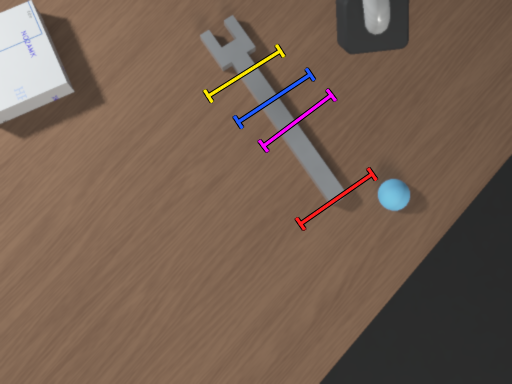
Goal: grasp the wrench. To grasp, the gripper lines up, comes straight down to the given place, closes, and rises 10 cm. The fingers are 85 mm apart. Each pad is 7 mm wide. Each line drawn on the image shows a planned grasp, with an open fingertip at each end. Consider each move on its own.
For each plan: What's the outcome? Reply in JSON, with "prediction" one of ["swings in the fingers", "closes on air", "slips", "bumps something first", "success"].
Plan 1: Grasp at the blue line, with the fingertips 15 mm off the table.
{"prediction": "closes on air"}
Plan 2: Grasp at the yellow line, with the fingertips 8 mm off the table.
{"prediction": "success"}
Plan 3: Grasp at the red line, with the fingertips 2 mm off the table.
{"prediction": "swings in the fingers"}
